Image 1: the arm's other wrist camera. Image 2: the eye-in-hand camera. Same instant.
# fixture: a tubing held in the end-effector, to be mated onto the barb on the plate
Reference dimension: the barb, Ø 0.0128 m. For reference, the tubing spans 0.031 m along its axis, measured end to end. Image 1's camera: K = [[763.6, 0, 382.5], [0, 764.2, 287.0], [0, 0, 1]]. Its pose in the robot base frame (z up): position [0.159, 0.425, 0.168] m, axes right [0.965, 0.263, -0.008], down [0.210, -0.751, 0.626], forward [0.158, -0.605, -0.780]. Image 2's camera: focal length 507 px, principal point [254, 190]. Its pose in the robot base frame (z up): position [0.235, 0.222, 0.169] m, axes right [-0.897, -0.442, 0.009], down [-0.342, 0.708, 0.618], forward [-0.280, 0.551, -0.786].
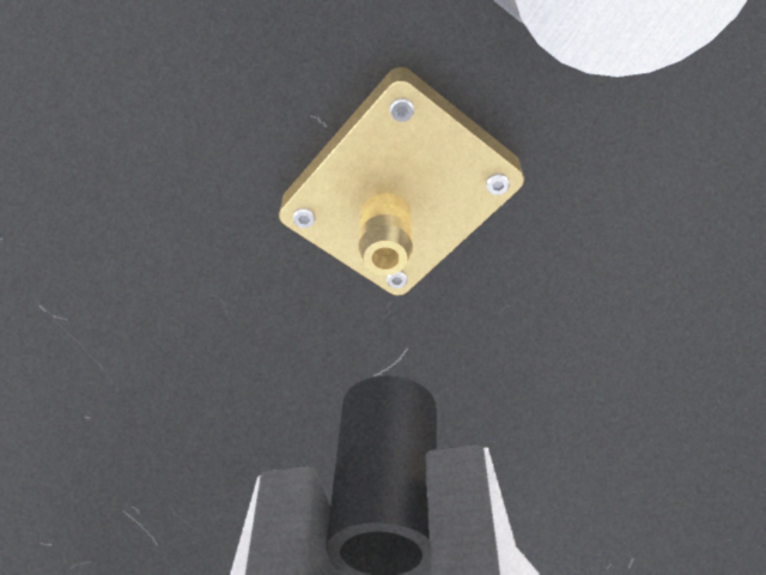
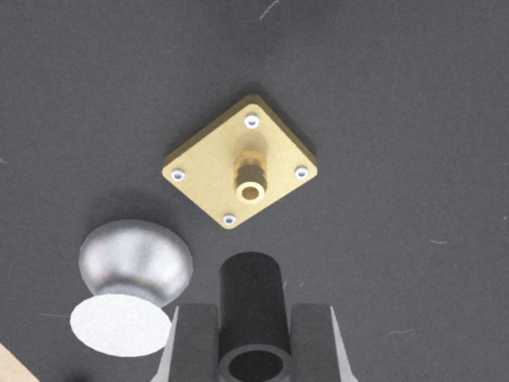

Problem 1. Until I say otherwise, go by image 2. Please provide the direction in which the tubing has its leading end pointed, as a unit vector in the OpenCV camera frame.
[-0.05, -0.60, 0.80]

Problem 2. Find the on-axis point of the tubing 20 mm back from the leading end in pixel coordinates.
[253, 330]

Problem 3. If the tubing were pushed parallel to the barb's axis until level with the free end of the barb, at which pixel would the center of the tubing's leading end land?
[249, 184]

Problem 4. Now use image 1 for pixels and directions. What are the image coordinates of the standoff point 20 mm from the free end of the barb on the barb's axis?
[384, 315]

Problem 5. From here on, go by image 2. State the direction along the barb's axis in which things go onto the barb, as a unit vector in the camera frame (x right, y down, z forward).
[-0.01, -0.62, 0.79]

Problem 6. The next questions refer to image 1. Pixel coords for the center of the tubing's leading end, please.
[389, 406]

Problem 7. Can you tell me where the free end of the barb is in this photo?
[385, 258]

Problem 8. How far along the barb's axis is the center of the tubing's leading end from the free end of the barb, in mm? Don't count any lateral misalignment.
42 mm

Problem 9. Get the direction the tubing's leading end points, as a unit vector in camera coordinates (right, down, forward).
[0.05, -0.65, 0.76]

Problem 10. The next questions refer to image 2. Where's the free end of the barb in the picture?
[250, 193]

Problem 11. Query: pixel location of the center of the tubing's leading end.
[249, 273]

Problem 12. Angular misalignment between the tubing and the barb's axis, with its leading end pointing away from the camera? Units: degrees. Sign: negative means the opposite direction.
1

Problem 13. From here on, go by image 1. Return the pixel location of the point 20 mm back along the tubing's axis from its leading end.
[384, 496]

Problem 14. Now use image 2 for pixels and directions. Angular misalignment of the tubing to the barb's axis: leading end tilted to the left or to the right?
left

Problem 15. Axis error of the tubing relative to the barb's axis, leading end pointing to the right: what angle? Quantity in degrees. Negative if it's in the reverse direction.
-3

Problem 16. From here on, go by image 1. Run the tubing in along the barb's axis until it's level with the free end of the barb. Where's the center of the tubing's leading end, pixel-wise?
[389, 271]

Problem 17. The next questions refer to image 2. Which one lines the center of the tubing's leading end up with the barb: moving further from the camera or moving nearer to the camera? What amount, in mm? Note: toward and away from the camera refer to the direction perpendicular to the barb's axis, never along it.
further, 4 mm

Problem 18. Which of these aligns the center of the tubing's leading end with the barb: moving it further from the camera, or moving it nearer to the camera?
further

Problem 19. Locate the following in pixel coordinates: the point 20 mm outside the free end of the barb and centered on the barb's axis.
[250, 231]

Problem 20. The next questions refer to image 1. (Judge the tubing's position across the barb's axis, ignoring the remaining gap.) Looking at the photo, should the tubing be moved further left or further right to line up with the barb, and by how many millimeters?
Further left, 1 mm
